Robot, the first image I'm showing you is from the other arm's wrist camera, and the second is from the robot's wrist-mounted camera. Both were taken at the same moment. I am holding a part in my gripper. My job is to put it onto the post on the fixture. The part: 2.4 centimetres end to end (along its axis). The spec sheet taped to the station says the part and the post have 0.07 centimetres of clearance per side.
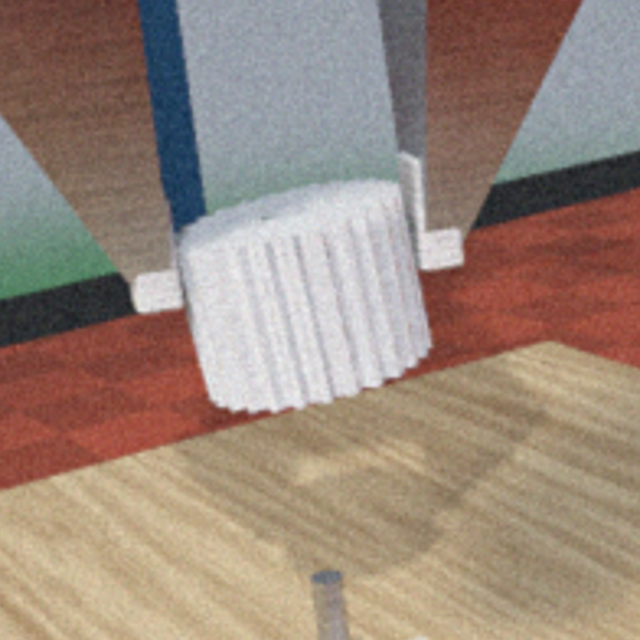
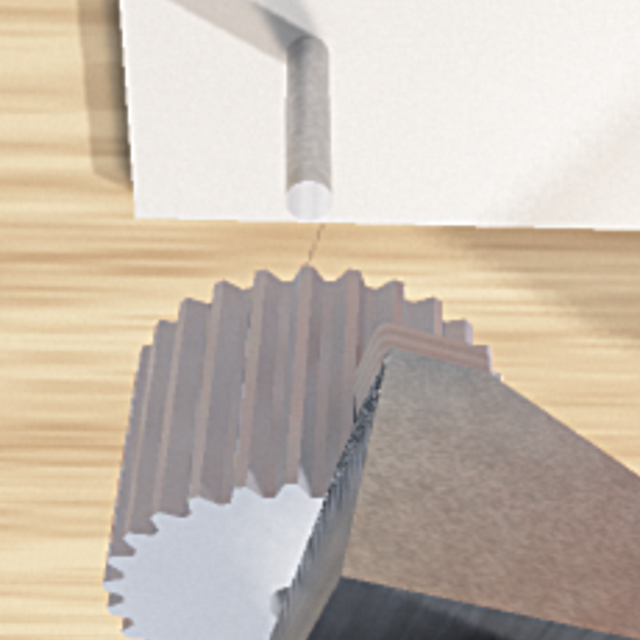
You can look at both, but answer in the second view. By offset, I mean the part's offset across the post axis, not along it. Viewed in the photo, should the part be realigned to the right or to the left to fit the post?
Left
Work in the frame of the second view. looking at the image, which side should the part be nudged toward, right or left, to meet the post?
left
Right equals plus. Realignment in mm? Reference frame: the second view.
-0.9 mm
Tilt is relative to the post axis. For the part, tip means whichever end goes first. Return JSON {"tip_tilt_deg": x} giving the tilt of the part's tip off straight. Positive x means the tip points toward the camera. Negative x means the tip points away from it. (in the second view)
{"tip_tilt_deg": 6}
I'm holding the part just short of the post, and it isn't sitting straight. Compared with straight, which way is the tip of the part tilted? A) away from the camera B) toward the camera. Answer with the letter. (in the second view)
B
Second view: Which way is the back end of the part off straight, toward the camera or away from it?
Away from the camera, by 6°.
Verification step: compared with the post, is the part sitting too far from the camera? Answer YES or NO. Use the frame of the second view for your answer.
NO
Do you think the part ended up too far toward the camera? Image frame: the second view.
Yes
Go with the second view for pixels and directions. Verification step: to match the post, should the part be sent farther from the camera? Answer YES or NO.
YES
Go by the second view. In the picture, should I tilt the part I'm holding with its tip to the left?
Yes
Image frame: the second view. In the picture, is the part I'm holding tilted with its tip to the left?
No
